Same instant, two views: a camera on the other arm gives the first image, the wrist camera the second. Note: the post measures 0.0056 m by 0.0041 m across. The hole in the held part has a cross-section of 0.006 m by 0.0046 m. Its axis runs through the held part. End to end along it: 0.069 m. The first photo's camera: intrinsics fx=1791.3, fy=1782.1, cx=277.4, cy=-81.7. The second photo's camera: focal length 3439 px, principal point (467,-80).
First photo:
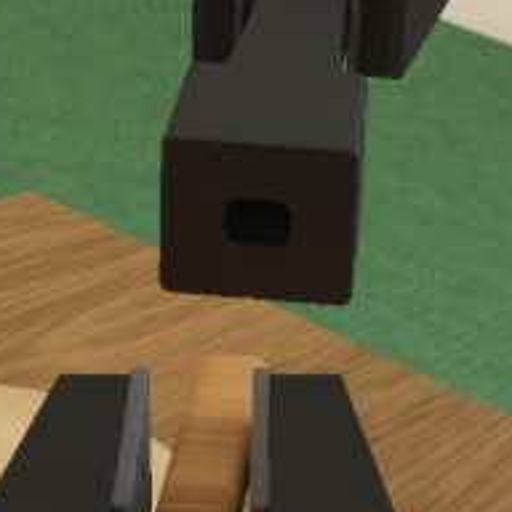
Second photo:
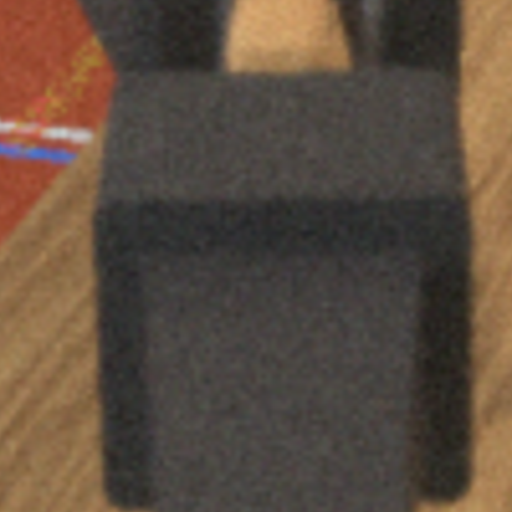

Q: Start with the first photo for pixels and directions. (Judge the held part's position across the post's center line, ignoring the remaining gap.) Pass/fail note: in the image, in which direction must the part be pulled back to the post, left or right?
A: Right
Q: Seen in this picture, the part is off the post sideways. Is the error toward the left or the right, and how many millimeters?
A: Toward the left, 1.4 mm
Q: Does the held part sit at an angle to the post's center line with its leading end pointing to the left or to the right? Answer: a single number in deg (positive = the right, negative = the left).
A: 1
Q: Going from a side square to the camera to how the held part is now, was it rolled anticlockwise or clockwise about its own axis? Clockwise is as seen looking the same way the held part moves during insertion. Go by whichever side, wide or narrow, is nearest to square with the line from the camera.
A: clockwise
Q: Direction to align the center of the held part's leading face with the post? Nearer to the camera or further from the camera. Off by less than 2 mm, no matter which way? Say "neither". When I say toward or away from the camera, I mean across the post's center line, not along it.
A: neither
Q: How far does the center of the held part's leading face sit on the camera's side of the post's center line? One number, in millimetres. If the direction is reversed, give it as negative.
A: -0.5
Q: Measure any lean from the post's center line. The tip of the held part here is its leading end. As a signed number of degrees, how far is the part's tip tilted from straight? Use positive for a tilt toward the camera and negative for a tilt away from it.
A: +3°
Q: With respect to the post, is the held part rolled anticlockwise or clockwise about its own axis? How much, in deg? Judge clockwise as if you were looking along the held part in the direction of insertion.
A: anticlockwise, 2°
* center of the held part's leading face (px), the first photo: (257,222)
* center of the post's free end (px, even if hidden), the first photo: (235,371)
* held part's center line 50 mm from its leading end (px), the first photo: (304,10)
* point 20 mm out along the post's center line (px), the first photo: (270,233)
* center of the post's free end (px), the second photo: (276,68)
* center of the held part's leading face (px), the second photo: (286,214)
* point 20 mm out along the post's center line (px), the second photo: (260,196)
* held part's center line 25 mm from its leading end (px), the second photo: (284,448)
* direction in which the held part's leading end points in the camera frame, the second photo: [-0.04, -0.33, 0.94]
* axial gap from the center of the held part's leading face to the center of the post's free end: 21.9 mm
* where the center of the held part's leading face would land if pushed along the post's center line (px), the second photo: (301,72)
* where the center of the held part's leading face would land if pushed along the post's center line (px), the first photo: (216,371)
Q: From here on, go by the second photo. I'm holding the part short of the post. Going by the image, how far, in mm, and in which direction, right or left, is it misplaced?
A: 1.5 mm, right
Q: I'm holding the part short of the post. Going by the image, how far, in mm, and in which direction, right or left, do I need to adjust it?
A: 1.5 mm, left
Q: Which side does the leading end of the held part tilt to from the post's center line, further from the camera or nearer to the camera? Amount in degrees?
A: nearer, 2°
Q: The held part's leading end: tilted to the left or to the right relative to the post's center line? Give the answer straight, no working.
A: left
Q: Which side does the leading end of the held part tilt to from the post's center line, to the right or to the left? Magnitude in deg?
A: left, 2°
